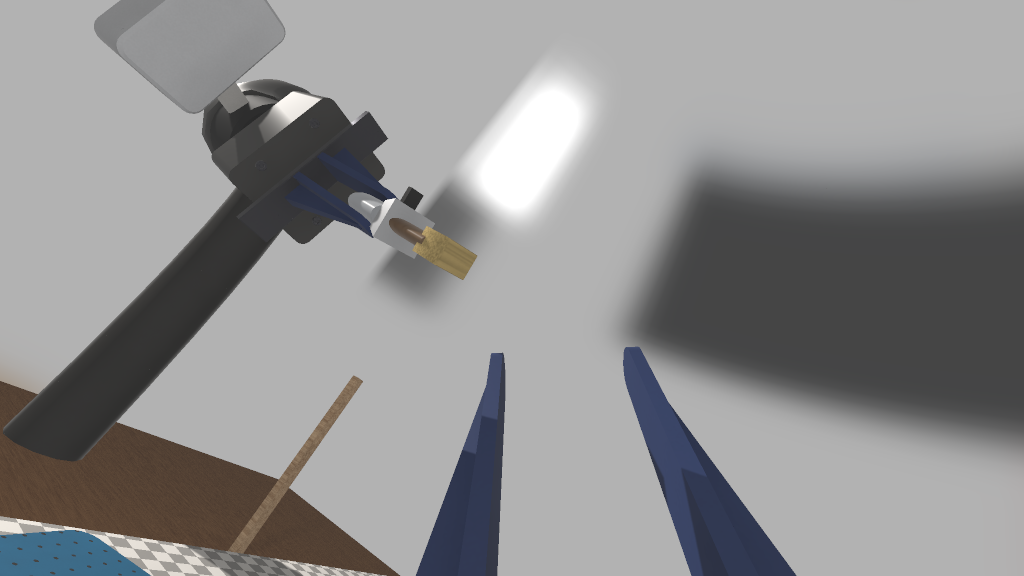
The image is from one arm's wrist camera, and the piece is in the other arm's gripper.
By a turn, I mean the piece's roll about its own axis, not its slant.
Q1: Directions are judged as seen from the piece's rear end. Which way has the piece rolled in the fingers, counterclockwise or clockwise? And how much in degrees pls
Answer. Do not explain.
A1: 18 degrees clockwise
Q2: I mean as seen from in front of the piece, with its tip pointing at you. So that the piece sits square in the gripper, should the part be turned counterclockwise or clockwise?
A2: clockwise
